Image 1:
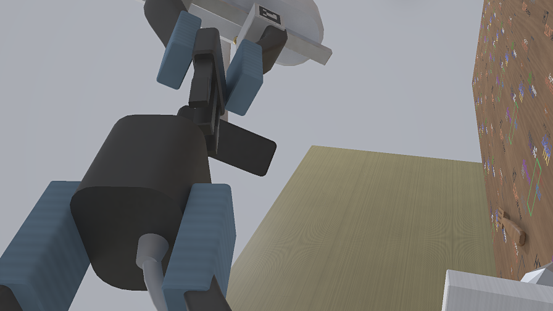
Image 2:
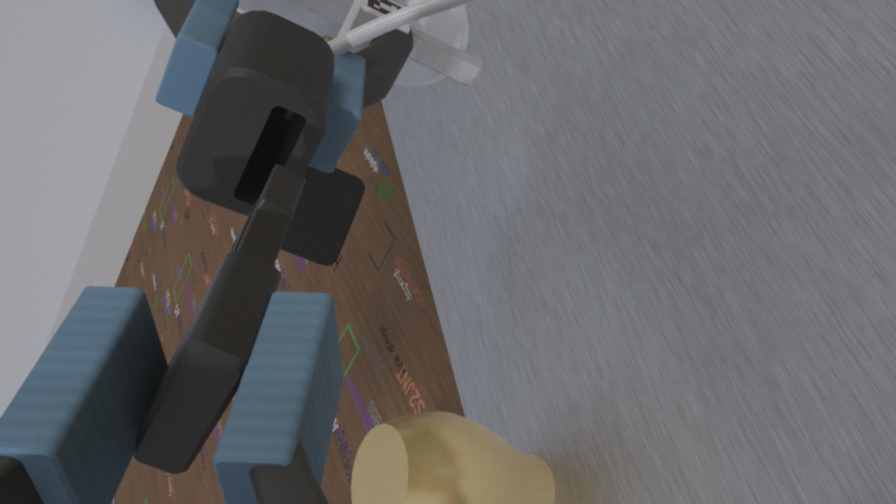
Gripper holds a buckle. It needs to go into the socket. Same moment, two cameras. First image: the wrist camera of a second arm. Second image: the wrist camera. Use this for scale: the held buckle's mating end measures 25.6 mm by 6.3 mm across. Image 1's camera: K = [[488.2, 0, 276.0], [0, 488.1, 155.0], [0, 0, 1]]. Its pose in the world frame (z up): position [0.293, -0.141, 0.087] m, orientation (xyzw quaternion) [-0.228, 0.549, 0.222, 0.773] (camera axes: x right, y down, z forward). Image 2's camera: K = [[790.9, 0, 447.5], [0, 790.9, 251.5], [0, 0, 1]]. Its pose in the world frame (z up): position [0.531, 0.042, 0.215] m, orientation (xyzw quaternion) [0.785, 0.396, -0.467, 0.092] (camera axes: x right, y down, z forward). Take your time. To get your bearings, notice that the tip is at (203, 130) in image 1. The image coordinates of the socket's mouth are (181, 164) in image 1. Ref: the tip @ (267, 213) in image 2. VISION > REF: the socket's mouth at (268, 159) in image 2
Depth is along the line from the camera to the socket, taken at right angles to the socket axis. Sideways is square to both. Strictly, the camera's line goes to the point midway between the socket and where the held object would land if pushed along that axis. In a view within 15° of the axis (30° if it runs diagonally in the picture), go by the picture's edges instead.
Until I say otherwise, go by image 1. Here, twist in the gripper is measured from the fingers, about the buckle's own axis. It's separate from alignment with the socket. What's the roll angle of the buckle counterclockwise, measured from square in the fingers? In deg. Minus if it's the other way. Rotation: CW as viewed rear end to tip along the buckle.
-30.8

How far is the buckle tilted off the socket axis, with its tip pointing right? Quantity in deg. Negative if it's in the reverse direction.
5.8

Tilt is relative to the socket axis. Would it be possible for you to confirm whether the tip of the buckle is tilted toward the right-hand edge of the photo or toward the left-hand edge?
It is tilted toward the right-hand edge.

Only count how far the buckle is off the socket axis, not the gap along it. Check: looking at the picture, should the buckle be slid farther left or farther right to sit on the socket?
Farther left

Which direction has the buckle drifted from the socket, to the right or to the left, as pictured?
It has drifted to the right.

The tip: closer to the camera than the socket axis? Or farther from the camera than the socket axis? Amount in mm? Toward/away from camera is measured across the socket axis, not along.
3.6 mm farther
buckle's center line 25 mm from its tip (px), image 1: (208, 92)
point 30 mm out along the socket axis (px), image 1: (200, 110)
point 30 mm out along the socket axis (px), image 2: (248, 243)
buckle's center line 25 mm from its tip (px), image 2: (233, 296)
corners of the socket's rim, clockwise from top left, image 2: (274, 103), (308, 118), (263, 209), (231, 197)
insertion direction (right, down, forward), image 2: [-0.05, -0.63, 0.77]
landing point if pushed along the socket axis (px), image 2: (282, 146)
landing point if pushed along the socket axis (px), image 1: (188, 176)

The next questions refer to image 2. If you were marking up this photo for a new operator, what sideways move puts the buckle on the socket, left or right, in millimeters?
Left, 2.2 mm

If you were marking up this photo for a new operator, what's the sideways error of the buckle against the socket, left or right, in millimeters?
Right, 2.2 mm
